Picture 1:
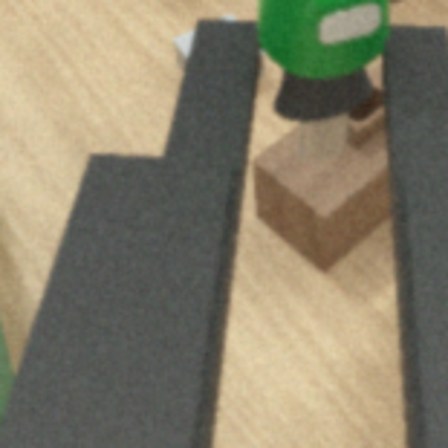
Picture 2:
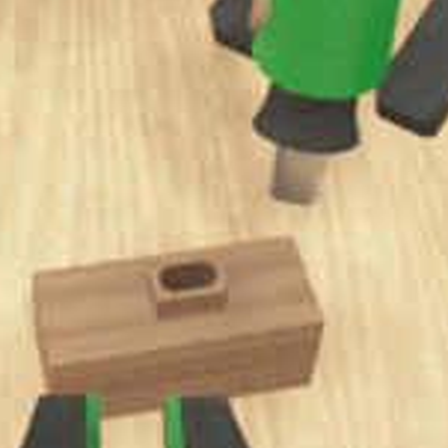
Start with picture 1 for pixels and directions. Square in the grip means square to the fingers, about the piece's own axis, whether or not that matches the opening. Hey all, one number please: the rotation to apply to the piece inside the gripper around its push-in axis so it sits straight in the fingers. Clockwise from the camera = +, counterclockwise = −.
22°
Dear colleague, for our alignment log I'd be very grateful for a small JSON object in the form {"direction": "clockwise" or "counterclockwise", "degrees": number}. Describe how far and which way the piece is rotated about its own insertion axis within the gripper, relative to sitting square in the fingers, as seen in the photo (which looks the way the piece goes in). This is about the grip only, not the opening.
{"direction": "counterclockwise", "degrees": 22}
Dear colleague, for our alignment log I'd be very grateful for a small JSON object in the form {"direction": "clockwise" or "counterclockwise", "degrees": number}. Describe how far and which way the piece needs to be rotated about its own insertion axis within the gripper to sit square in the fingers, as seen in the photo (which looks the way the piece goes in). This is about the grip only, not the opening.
{"direction": "clockwise", "degrees": 22}
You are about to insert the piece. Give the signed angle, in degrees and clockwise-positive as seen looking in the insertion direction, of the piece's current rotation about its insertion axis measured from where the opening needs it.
+25°
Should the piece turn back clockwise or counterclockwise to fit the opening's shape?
counterclockwise
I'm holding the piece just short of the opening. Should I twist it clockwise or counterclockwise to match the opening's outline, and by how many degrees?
Counterclockwise, 25 degrees.
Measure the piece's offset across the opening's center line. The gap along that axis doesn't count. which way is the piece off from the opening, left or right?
left
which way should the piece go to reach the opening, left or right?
right
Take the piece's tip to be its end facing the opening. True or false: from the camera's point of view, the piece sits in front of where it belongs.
True
